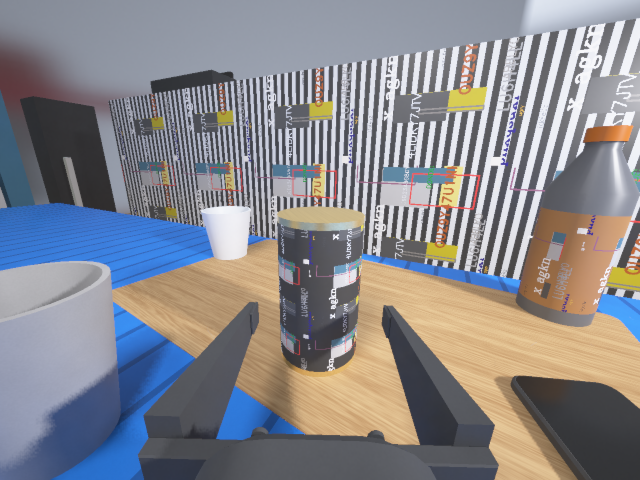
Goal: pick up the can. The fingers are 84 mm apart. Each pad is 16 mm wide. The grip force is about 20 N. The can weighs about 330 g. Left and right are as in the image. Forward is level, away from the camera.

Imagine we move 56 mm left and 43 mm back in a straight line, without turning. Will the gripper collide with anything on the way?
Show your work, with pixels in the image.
Path of the gripper's tip: (320, 313) to (212, 358)
Height above the table: 61 mm to 61 mm
Nothing is in the way.
Answer: No.
